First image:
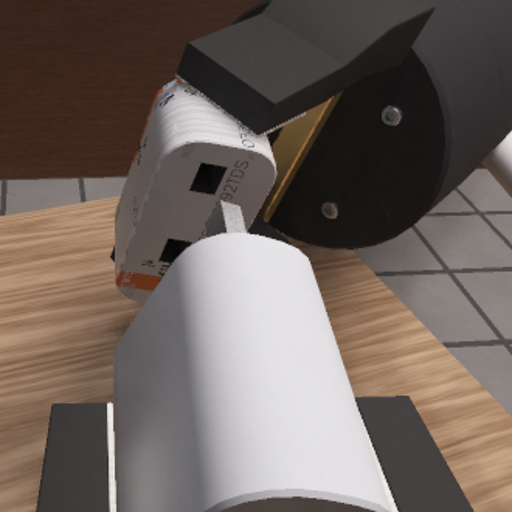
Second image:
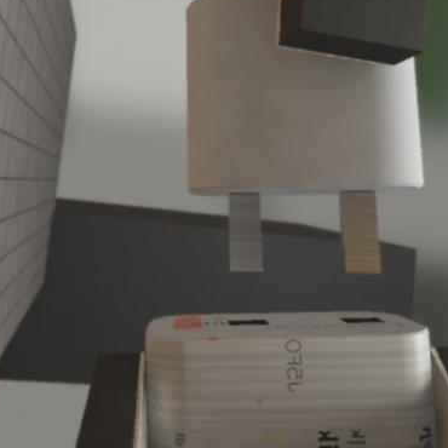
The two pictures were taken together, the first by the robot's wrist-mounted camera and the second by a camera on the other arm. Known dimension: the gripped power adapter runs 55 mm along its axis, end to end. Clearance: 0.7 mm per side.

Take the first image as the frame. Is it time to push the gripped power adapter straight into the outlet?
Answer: No. Roll the gripped power adapter 8 deg anticlockwise, as seen from its back end. Then slide it straight in.
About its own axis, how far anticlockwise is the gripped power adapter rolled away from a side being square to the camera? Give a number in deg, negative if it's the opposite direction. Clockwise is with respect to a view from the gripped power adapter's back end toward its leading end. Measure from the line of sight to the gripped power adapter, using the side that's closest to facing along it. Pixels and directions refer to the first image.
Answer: -32
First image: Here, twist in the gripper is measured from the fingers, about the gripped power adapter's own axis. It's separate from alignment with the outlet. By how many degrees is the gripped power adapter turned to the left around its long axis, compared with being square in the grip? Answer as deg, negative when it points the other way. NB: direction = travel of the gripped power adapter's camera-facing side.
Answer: -22
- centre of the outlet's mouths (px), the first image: (190, 217)
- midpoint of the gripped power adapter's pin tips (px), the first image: (195, 250)
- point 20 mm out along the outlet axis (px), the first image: (201, 295)
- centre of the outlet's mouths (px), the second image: (304, 321)
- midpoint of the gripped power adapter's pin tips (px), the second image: (303, 272)
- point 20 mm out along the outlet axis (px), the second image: (299, 217)
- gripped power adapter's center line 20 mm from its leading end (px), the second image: (298, 171)
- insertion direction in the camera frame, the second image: [0.02, 0.99, -0.15]
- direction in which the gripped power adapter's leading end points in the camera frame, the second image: [0.01, 0.99, -0.14]
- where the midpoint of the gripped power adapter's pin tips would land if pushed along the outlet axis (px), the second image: (305, 321)
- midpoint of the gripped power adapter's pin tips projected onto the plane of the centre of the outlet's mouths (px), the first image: (190, 216)
